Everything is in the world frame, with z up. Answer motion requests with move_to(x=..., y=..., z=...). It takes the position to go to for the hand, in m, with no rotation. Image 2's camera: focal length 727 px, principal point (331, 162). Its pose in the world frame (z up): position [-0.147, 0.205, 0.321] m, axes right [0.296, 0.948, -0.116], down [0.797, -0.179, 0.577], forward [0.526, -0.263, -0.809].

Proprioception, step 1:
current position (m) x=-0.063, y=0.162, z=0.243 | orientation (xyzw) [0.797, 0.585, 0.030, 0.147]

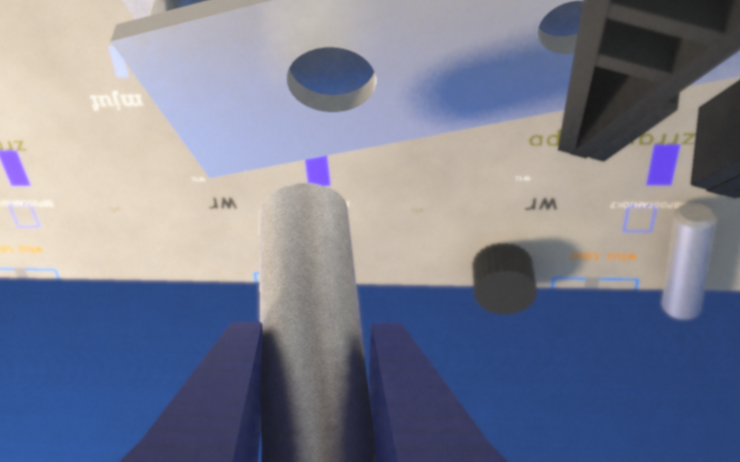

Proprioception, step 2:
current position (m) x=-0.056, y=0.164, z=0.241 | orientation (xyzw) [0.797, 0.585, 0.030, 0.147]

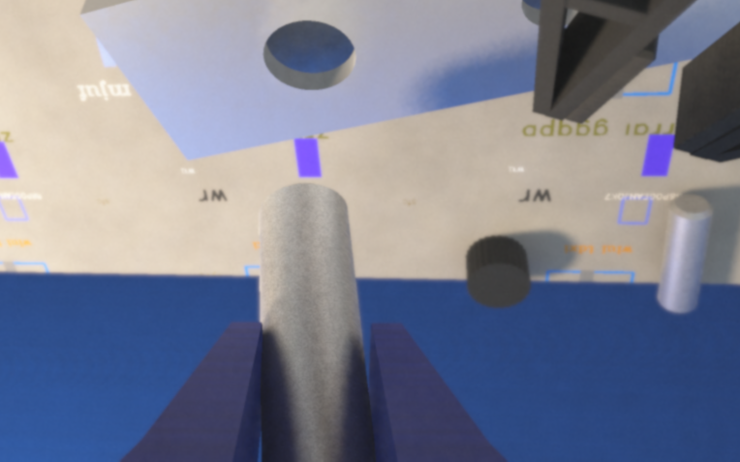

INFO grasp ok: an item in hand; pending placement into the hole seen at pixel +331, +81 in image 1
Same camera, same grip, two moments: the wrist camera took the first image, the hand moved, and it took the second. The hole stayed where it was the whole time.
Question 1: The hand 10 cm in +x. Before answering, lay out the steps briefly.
Now at x=-0.056, y=0.164, z=0.241
Move by x=0.100, y=0.000, z=0.000
x: -0.056 + 0.100 = 0.044
y: 0.164 + 0.000 = 0.164
z: 0.241 + 0.000 = 0.241
Final answer: move_to(x=0.044, y=0.164, z=0.241)
